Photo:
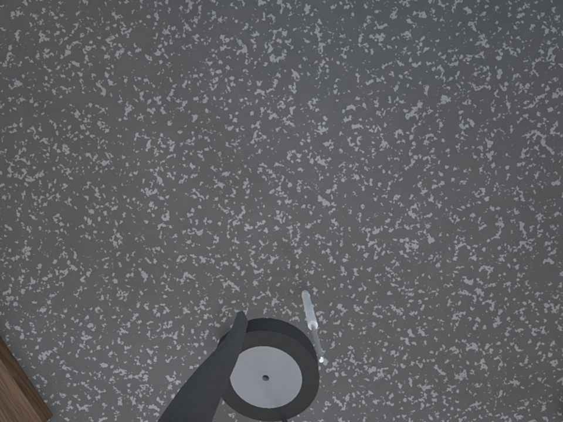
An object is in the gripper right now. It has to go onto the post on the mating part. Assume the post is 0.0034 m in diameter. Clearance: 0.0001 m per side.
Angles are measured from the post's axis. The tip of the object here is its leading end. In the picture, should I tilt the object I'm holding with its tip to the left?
Yes

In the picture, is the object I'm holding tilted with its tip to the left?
No

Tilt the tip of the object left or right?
Left

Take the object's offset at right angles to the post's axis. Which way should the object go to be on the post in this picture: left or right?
right

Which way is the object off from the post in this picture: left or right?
left

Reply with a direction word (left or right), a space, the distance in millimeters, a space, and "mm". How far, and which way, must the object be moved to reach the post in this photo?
right 30 mm

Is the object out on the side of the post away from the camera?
No

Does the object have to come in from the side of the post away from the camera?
No

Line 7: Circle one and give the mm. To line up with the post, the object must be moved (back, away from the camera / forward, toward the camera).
Back, away from the camera, 6 mm

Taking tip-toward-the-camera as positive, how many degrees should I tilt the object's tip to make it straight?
-8 degrees

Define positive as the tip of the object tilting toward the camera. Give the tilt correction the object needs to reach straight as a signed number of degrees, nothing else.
-8

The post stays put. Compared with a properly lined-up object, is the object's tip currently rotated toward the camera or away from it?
The tip is rotated 8° toward the camera.
